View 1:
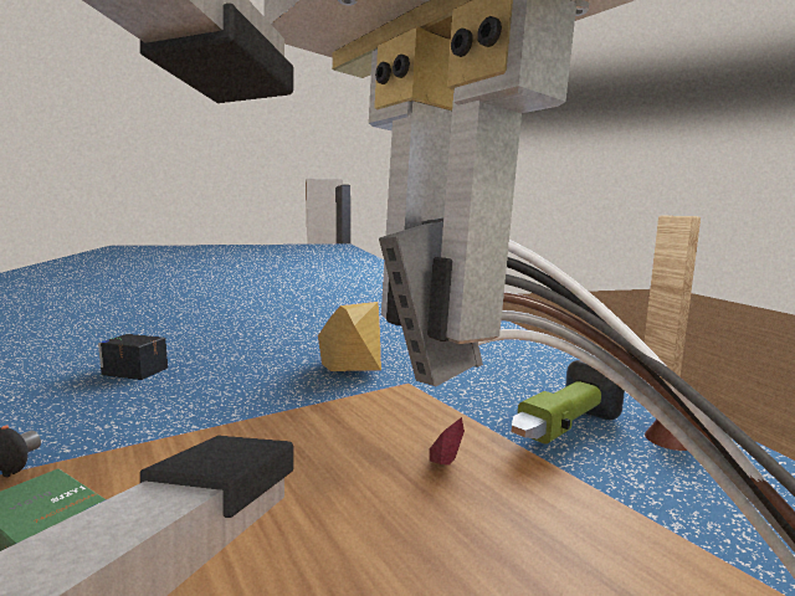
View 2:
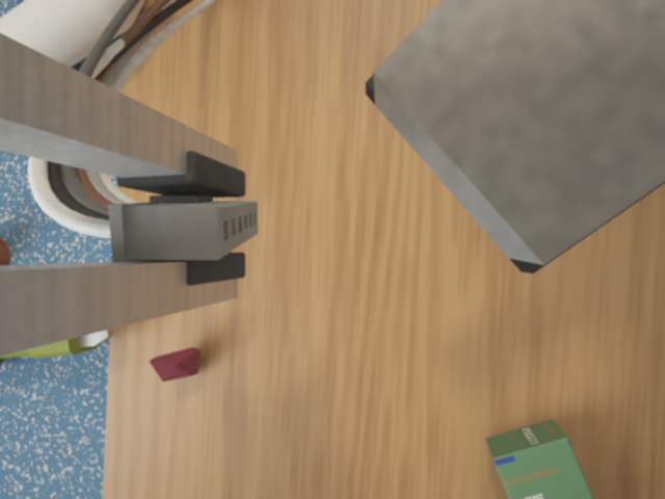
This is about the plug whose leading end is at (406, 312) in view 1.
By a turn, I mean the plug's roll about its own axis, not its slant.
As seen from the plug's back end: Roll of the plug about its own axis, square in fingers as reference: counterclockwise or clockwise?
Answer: Clockwise

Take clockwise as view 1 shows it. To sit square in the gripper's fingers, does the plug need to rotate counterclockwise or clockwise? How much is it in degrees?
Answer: 8° clockwise

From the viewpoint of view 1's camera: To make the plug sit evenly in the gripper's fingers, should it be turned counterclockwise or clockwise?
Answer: Clockwise

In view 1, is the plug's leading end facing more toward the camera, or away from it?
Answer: Toward
